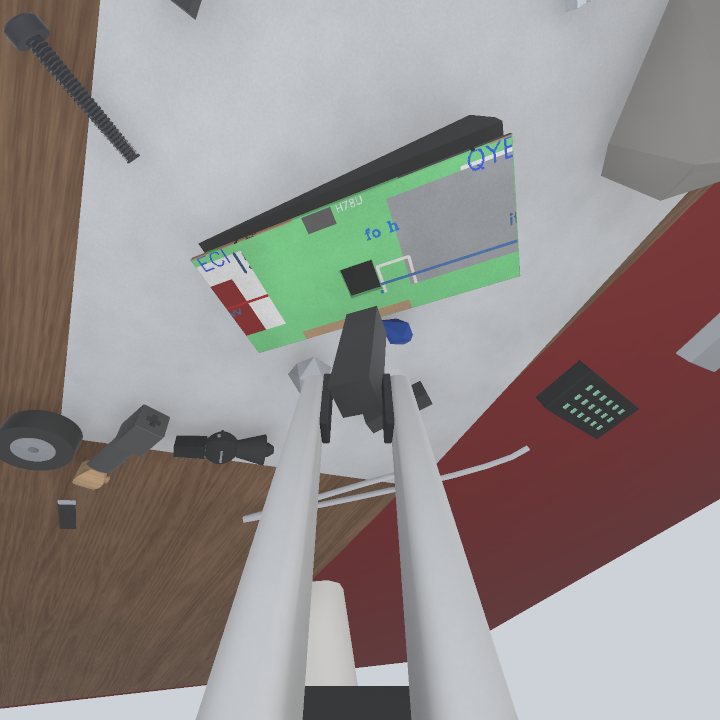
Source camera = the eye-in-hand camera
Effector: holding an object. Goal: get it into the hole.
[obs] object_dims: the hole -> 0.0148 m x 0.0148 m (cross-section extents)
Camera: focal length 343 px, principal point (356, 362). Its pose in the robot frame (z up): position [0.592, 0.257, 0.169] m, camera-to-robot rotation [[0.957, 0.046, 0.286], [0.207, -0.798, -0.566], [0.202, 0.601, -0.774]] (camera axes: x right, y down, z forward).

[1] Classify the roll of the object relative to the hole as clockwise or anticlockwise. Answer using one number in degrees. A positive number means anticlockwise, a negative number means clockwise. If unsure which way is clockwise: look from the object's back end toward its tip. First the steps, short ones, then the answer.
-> Across its tip, its midline runs from (351, 327) to (381, 319)
Matched to the hole, that would run from (351, 327) to (381, 319)
So it's rolled about 0°
So: 0

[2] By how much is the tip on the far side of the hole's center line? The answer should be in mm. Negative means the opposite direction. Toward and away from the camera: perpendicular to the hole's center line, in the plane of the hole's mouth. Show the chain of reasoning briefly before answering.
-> Tip at (366, 323), hole at (360, 280)
Gap along the axis ≈ 21.6 mm
Pushed straight in, it lands at (366, 295)
Its miss has a component of 15.5 px further from the camera
Scale that way ≈ 1.96 px/mm
Offset = 15.5 / 1.96 = 7.9 mm
So: 7.9

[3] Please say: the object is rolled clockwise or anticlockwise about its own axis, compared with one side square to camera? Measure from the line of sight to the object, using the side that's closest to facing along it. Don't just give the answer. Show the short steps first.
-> Across its tip, its midline runs from (351, 327) to (381, 319)
Square to the camera, that would run from (351, 321) to (382, 325)
So it's rolled about 26° anticlockwise
So: Anticlockwise

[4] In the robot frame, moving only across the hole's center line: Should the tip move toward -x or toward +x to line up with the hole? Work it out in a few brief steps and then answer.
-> Move to the right ≈ -2.4 mm, along [0.95, 0.22, 0.21]
Move further from the camera ≈ -7.9 mm, along [0.25, -0.97, -0.07]
x: -2.4 × 0.95 + -7.9 × 0.25 = -4.3 mm
So: -x

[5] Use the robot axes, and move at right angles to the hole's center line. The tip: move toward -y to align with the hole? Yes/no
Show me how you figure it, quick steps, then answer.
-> Move to the right ≈ -2.4 mm, along [0.95, 0.22, 0.21]
Move further from the camera ≈ -7.9 mm, along [0.25, -0.97, -0.07]
y: -2.4 × 0.22 + -7.9 × -0.97 = 7.1 mm
So: No

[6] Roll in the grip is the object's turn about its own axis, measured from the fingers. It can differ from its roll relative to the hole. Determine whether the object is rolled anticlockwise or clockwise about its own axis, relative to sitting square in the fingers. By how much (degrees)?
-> 20 degrees anticlockwise

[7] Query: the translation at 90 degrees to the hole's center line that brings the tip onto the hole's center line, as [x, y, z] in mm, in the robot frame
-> [-4.2, 7.1, 0.1]

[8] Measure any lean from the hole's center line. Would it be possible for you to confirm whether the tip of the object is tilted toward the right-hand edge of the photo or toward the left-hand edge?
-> It is tilted toward the right-hand edge.

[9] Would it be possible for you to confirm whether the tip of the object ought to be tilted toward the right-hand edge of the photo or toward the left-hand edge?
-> It ought to be tilted toward the left-hand edge.

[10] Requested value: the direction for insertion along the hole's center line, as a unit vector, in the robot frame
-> [0.19, 0.12, -0.97]

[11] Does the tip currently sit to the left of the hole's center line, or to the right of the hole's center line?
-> Right

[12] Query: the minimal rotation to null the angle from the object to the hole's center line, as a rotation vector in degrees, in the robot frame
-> [6, 6, 2]

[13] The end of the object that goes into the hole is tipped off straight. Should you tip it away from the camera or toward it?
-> toward

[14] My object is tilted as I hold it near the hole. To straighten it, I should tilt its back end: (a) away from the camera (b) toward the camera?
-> a

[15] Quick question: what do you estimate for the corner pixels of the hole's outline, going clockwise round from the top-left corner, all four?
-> (338, 271), (371, 260), (381, 289), (351, 298)

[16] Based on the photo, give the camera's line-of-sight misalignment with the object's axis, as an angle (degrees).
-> 29

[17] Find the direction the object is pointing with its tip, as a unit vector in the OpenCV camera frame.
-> [0.10, -0.58, 0.81]

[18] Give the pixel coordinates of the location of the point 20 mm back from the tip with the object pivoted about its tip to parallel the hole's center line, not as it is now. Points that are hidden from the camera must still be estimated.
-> (367, 355)
